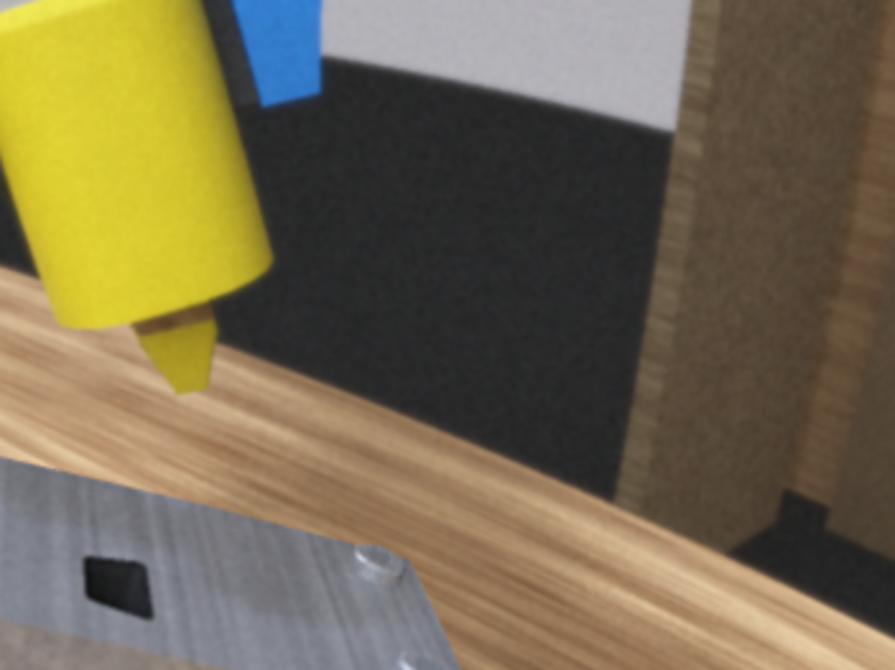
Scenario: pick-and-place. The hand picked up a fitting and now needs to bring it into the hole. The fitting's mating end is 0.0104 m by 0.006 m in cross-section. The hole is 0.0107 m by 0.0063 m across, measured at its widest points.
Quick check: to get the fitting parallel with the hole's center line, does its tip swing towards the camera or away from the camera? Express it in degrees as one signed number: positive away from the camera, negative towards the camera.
-6

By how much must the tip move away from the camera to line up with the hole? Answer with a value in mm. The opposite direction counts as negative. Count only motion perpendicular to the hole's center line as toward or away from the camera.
+1.6

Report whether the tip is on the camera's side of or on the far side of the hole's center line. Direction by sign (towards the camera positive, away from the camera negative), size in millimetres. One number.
+1.6
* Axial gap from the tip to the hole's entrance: 20.6 mm
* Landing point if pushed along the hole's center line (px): (117, 592)

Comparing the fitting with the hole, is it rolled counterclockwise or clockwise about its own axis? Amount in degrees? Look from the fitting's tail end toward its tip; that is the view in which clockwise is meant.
Counterclockwise, 5°

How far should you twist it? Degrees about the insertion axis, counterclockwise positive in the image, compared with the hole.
-5
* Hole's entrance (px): (117, 584)

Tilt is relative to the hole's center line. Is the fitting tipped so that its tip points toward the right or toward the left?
Its tip points toward the right.

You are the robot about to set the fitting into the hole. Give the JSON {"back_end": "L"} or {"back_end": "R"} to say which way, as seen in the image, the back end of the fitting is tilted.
{"back_end": "L"}
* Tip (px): (188, 384)
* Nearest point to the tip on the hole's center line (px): (187, 377)
